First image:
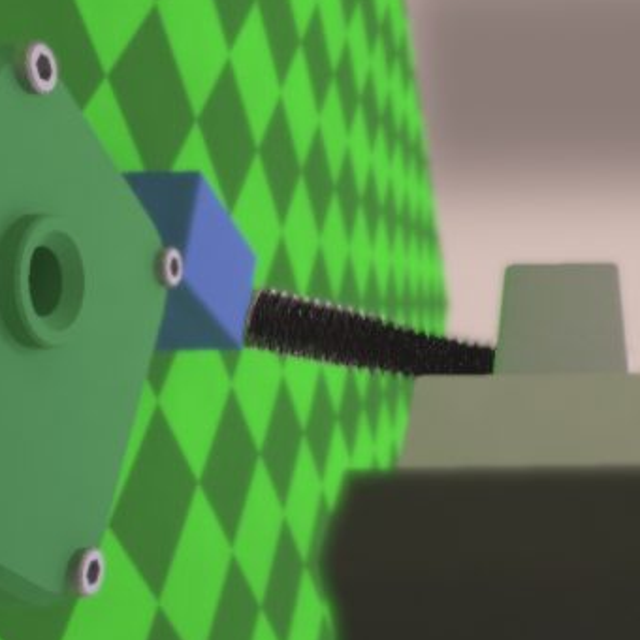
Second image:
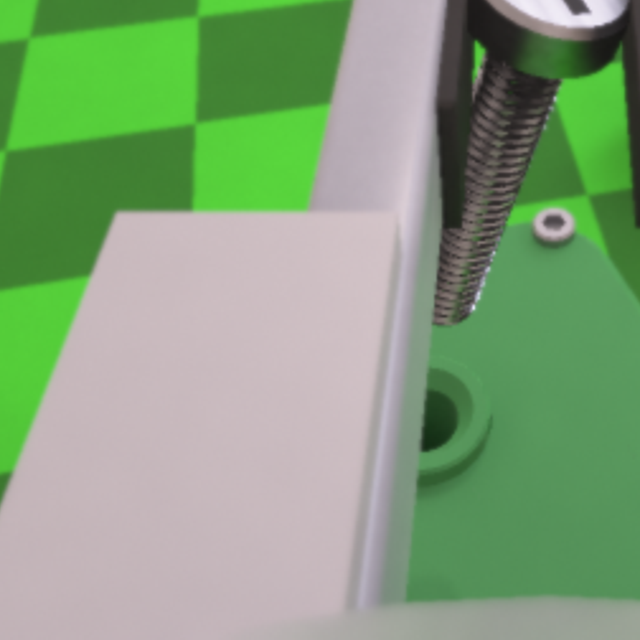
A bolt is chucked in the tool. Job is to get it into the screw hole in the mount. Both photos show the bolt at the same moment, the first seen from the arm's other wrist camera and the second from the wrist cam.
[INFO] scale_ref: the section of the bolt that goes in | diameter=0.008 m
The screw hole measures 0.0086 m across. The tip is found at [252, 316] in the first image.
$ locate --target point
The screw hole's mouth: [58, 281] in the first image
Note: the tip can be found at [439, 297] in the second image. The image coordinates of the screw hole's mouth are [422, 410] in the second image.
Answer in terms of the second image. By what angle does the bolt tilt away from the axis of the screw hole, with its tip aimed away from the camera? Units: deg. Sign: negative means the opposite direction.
4
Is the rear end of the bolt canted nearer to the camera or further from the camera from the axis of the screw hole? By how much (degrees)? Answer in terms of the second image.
nearer, 4 degrees
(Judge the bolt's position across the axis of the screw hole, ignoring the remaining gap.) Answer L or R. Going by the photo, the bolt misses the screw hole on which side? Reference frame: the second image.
R
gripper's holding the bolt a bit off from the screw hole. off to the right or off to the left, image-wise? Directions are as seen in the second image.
to the right
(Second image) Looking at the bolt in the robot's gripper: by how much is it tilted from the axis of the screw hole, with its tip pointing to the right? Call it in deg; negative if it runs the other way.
-16
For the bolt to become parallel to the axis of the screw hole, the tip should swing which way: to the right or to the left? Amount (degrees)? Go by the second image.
right, 16 degrees
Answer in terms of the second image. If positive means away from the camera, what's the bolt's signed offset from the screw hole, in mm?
-3.8 mm
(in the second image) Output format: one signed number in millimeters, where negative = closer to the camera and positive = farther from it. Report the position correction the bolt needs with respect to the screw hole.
3.8
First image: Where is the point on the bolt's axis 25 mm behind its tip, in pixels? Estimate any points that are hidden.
[457, 363]
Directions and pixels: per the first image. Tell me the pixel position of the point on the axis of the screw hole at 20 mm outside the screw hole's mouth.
[223, 278]
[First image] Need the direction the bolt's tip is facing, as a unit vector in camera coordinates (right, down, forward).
[-0.97, -0.24, -0.11]
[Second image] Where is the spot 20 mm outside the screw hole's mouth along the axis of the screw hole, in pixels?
[413, 296]
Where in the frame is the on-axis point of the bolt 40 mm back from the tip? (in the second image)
[541, 18]
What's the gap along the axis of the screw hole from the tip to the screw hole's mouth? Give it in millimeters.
23.7 mm
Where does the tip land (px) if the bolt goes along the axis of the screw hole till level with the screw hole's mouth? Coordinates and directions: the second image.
[448, 435]
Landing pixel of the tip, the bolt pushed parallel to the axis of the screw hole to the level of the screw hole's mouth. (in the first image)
[53, 319]
